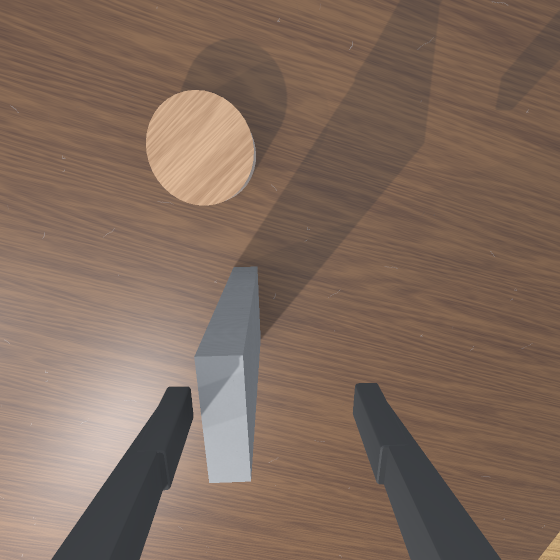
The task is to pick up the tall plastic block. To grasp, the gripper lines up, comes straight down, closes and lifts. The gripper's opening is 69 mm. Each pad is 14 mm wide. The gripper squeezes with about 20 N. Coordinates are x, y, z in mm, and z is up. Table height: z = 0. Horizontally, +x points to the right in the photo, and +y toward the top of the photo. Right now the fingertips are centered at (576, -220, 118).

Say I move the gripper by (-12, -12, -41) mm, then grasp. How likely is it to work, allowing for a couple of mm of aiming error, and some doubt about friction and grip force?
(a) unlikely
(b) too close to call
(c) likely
c

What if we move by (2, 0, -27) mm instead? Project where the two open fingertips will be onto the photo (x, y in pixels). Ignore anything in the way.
(210, 366) and (344, 364)

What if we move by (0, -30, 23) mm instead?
(185, 509) and (363, 504)

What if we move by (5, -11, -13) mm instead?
(212, 402) and (356, 399)

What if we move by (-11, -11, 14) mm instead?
(157, 450) and (333, 446)
